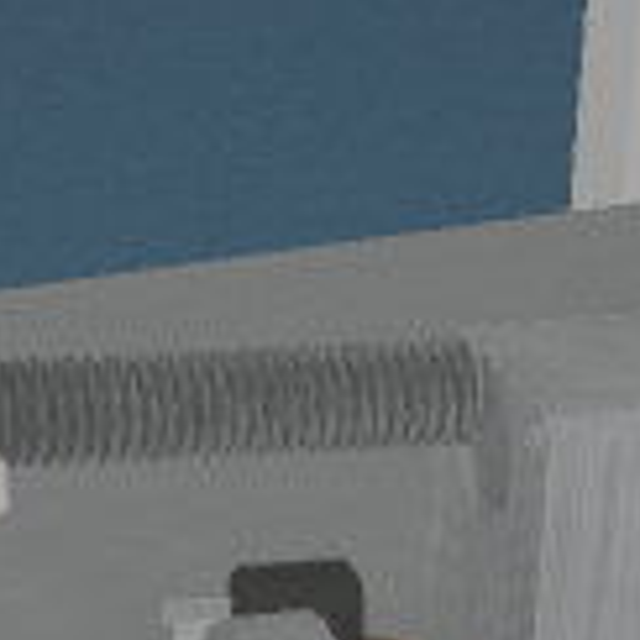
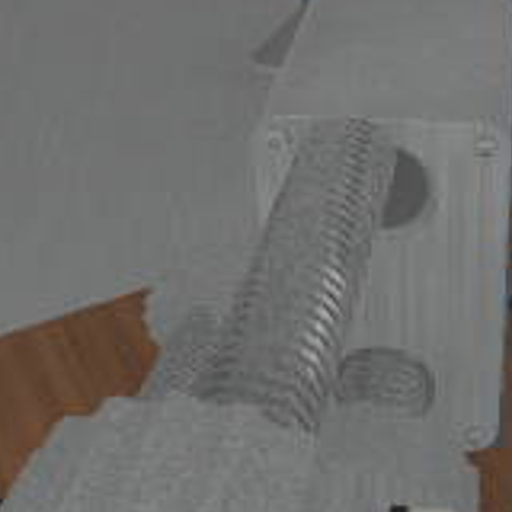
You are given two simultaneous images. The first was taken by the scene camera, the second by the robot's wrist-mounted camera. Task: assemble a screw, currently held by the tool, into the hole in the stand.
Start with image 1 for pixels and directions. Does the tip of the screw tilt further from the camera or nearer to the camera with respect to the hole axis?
nearer

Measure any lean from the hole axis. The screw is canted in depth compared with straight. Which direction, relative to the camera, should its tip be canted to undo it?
Away from the camera

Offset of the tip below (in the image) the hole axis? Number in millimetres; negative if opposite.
-11.7

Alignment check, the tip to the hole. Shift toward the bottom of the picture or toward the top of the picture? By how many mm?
down, 11.7 mm
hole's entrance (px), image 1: (484, 453)
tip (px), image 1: (469, 391)
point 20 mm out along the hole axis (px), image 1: (382, 463)
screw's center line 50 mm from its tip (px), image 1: (206, 404)
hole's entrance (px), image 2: (377, 193)
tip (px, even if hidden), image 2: (350, 153)
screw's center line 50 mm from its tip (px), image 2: (293, 305)
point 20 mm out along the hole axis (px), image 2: (365, 249)
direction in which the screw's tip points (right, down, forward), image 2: [0.11, -0.52, 0.85]
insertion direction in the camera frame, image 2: [0.06, -0.54, 0.84]
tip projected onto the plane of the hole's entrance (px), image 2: (351, 149)
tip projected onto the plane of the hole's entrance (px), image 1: (477, 390)
